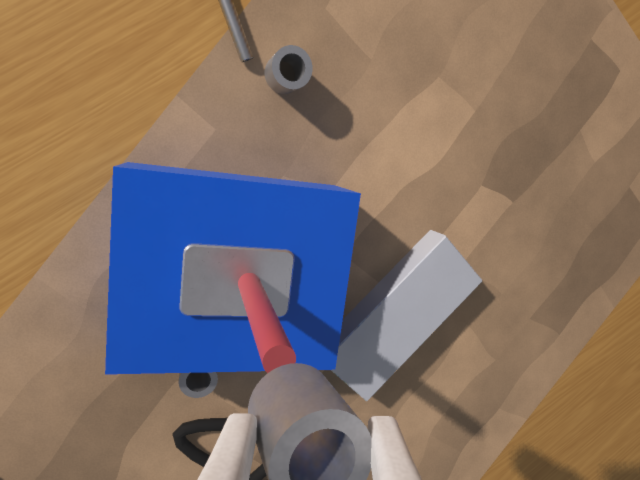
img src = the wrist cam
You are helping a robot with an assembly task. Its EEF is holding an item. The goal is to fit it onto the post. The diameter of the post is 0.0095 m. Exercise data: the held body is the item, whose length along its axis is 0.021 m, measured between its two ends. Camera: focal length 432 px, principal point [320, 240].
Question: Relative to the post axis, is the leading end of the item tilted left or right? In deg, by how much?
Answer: 4° left

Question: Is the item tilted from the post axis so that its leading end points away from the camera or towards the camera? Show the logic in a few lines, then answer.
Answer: Leading end at [291, 404]
20 mm back along its center line: [320, 458]
If it were straight, that would be at [315, 471]
The difference has a component of 9.4 px towards the camera
At about 4.76 px/mm, that's 9.4 / 4.76 = 2.0 mm
Its tail end leans asin(2.0 / 20) = 6° that way, so its leading end points away from the camera
So: Away

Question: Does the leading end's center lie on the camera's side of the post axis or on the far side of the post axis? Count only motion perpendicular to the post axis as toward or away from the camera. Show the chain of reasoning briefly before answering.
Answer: Leading end at [291, 404], post at [279, 360]
Gap along the axis ≈ 28.2 mm
Pushed straight on, it lands at [269, 346]
Its miss has a component of 17.1 px towards the camera
Scale that way ≈ 3.22 px/mm
Offset = 17.1 / 3.22 = 5.3 mm
So: Camera's side

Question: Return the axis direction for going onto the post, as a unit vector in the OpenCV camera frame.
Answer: [-0.27, -0.21, 0.94]

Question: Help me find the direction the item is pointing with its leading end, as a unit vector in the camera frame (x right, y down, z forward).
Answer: [-0.31, -0.09, 0.94]

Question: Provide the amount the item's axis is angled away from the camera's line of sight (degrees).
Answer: 30
